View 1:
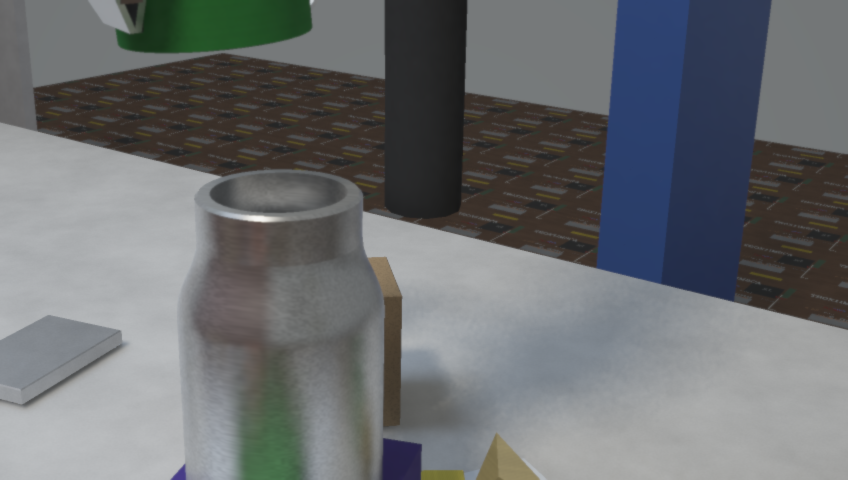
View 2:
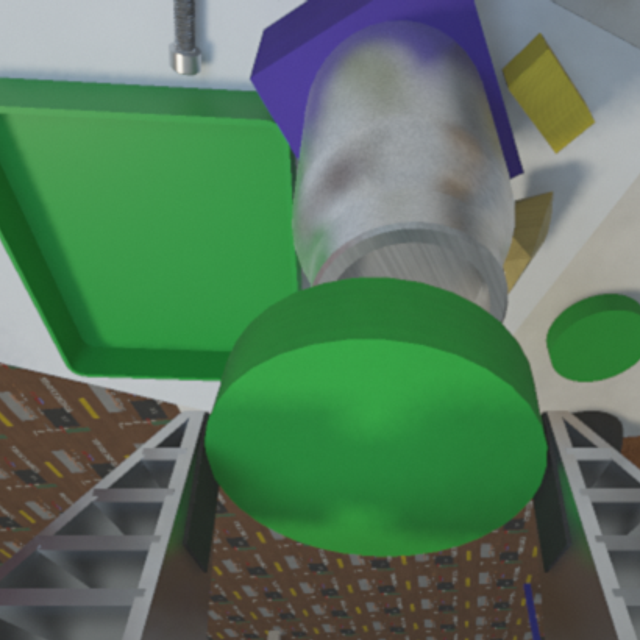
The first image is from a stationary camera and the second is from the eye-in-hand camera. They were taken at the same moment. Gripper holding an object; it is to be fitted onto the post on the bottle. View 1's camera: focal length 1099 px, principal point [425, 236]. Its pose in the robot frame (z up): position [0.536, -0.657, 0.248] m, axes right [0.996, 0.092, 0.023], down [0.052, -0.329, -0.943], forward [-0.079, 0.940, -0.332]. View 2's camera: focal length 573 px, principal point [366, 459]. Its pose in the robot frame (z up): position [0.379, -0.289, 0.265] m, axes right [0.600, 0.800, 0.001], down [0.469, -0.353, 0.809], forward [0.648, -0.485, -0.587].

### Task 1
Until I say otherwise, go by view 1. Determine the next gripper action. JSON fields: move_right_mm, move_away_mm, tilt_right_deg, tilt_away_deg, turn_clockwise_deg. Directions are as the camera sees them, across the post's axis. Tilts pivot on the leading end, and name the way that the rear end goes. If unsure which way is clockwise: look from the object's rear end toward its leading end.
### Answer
{"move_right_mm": 17.2, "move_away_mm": -7.5, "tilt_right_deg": 5, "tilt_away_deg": -1, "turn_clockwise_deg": 0}
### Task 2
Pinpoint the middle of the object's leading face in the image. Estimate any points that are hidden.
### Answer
[216, 35]
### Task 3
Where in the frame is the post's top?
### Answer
[279, 191]
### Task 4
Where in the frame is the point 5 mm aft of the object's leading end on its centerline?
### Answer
[214, 18]
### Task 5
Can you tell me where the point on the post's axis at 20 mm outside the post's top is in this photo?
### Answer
[277, 128]
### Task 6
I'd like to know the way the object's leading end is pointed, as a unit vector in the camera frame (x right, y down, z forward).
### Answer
[0.06, 0.94, 0.33]
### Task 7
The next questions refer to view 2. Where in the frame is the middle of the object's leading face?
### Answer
[377, 410]
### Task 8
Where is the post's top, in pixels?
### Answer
[408, 315]
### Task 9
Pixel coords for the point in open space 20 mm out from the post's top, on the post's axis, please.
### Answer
[411, 370]
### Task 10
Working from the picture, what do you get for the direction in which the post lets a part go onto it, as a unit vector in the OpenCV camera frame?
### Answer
[0.00, -0.81, 0.59]
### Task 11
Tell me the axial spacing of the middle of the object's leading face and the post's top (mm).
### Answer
46.6
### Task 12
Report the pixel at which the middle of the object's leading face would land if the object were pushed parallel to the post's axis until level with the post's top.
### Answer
[375, 259]
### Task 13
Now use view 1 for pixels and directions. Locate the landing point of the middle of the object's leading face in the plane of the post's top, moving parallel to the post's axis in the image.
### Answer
[222, 185]
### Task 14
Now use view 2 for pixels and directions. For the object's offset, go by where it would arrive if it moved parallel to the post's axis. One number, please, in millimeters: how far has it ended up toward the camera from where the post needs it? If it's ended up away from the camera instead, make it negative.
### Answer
+17.2 mm
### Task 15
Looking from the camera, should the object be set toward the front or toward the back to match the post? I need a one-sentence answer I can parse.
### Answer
It should be set toward the back.
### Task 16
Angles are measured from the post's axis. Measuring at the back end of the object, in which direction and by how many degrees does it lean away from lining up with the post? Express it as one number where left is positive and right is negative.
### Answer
+3°
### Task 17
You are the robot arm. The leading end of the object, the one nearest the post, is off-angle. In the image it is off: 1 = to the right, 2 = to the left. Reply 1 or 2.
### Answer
1
